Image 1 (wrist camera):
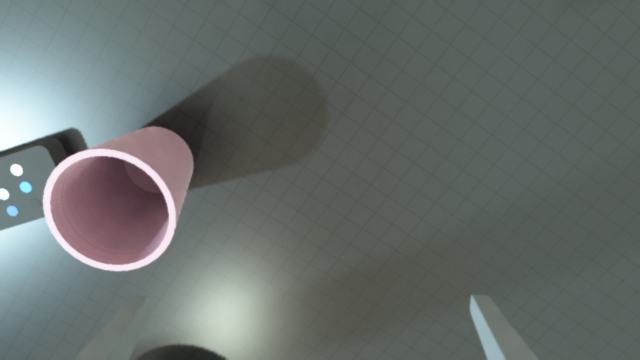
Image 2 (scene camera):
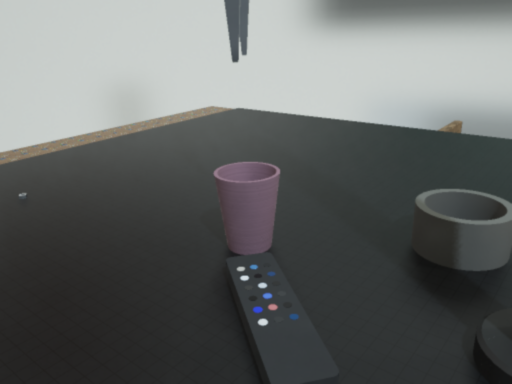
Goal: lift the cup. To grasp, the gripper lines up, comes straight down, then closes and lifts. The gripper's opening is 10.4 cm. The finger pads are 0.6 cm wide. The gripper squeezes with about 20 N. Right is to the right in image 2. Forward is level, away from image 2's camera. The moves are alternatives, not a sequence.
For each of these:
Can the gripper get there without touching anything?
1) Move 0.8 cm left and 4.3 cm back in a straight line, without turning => Yes.
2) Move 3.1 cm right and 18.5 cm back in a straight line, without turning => Yes.
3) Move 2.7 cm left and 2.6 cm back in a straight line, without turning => Yes.
